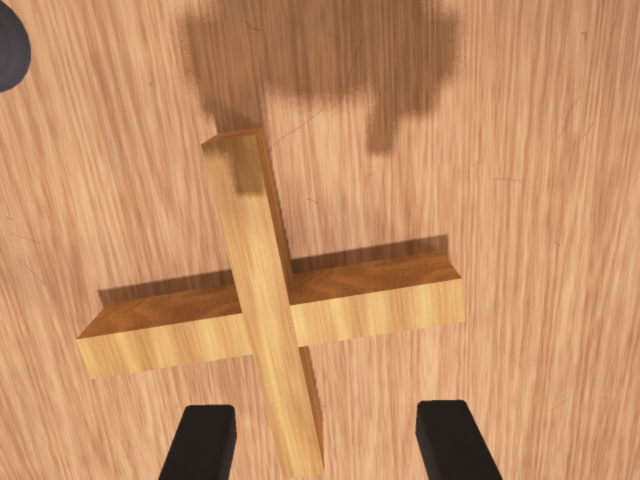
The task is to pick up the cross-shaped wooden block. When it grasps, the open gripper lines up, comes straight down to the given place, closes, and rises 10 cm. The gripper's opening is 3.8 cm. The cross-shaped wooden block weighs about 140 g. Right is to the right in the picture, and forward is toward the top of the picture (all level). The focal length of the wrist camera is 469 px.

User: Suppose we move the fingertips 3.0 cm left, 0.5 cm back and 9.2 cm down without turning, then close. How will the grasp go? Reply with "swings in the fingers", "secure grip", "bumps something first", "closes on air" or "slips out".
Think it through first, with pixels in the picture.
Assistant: Open fingertips: (197, 271) and (291, 269)
Their height above the table: 4.2 cm
Way in: clear.
Between the pads: nothing. They close 0.7 cm short of it.
Answer: closes on air
